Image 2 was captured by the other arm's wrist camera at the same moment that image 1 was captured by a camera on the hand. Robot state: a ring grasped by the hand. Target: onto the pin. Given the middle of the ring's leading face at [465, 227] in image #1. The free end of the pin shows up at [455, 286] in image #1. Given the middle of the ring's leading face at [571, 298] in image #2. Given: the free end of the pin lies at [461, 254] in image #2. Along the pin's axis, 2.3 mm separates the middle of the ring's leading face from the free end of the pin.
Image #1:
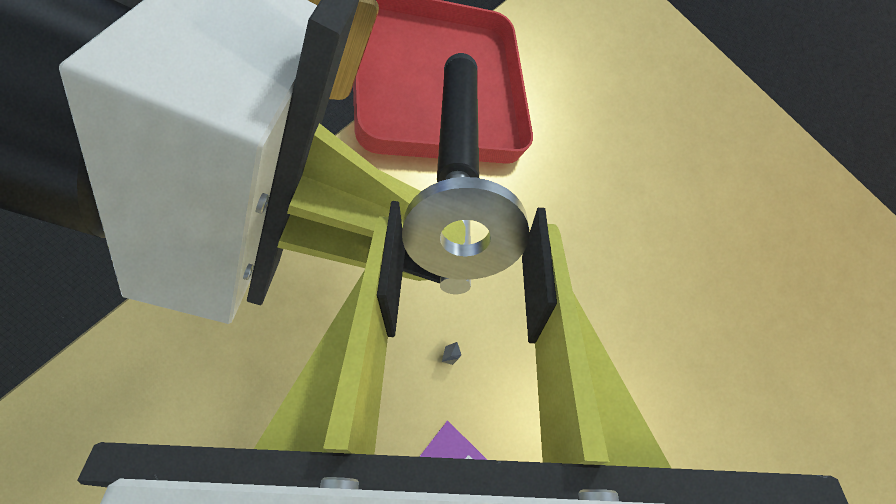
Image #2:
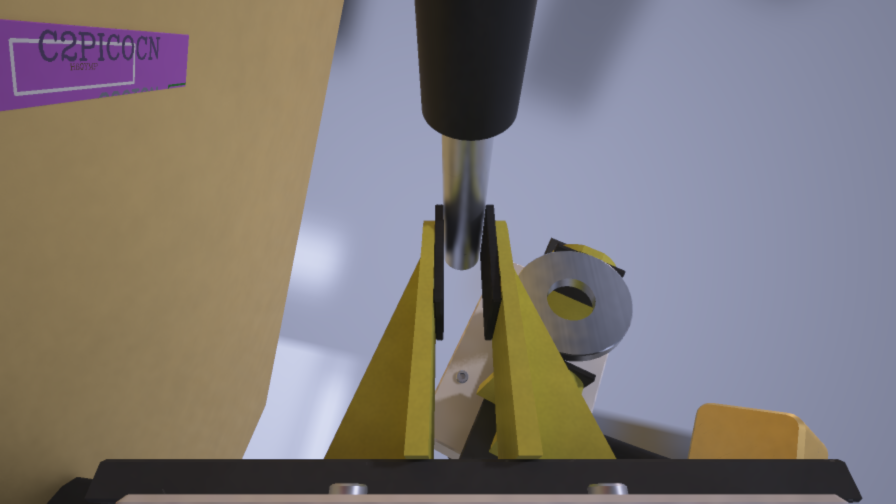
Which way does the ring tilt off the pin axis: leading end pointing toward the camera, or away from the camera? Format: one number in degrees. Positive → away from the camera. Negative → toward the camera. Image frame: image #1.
7
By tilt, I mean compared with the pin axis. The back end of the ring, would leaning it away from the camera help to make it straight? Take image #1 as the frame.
Yes
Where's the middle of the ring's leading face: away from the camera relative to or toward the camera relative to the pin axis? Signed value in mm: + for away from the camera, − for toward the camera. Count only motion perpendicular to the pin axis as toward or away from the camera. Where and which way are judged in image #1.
-33.0
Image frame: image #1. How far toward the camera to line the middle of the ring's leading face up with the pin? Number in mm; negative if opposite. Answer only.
-33.0
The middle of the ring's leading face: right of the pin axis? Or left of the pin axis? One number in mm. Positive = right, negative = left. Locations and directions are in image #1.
2.6
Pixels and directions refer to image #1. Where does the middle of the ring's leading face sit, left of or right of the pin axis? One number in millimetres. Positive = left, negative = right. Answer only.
-2.6
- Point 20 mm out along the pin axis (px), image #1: [453, 342]
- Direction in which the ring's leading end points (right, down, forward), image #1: [0.02, -0.72, 0.69]
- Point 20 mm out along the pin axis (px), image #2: [459, 286]
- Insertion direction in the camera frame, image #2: [0.00, -0.53, -0.85]
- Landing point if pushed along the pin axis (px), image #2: [573, 295]
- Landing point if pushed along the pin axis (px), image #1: [465, 220]
